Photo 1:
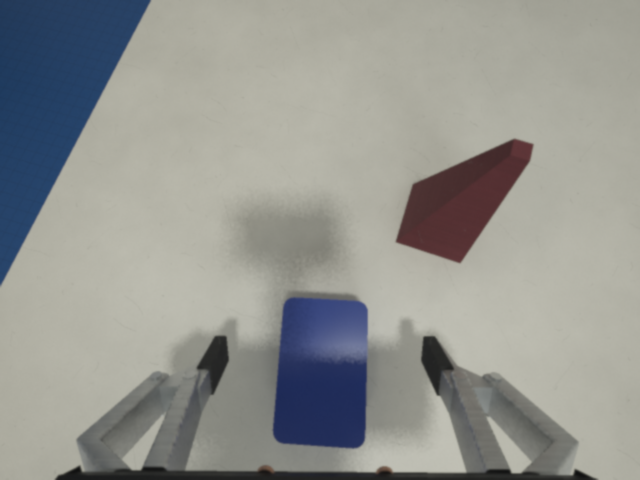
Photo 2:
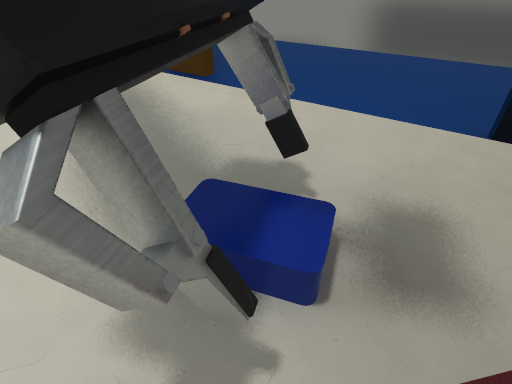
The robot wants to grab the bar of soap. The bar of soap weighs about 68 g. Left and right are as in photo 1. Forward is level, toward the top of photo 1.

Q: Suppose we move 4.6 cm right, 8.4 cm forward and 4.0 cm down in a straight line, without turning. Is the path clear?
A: No.
